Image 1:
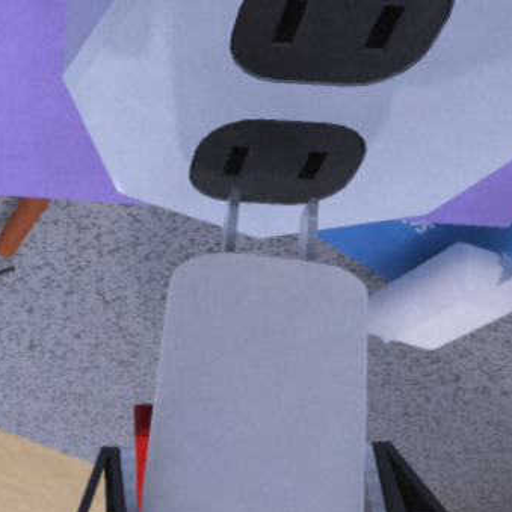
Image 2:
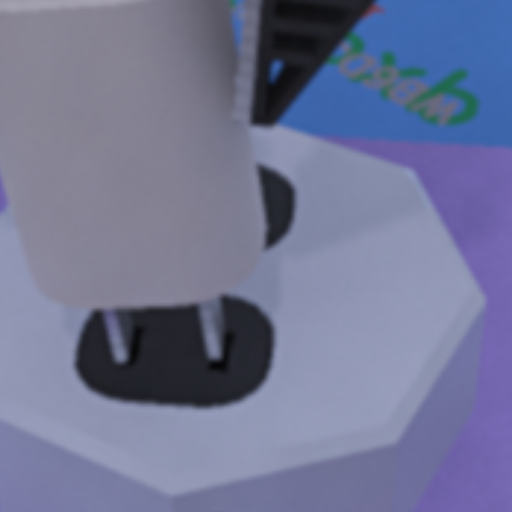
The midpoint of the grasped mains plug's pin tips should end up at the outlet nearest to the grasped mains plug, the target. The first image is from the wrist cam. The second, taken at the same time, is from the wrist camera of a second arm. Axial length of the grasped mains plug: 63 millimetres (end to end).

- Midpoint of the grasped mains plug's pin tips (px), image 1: [270, 202]
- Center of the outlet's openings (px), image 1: [274, 165]
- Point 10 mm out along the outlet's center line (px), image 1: [277, 214]
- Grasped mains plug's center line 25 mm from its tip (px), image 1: [261, 331]
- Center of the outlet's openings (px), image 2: [175, 346]
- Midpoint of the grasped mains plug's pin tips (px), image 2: [171, 344]
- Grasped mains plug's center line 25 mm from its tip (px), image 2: [139, 205]
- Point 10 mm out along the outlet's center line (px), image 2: [171, 294]
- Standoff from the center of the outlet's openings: 5 mm
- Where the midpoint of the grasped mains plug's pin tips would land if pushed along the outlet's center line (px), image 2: [172, 367]
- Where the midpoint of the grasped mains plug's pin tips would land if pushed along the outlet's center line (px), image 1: [269, 179]
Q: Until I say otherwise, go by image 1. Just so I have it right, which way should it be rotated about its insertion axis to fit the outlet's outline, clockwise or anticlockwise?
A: Clockwise
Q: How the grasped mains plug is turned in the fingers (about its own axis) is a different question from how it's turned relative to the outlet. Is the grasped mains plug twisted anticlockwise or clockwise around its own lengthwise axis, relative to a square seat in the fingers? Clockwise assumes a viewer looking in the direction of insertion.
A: Anticlockwise
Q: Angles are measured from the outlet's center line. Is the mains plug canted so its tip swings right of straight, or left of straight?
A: Right
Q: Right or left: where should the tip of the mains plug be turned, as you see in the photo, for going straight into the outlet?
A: left
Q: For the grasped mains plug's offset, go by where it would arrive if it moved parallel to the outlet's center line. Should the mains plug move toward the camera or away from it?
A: toward
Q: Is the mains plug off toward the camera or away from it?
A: away
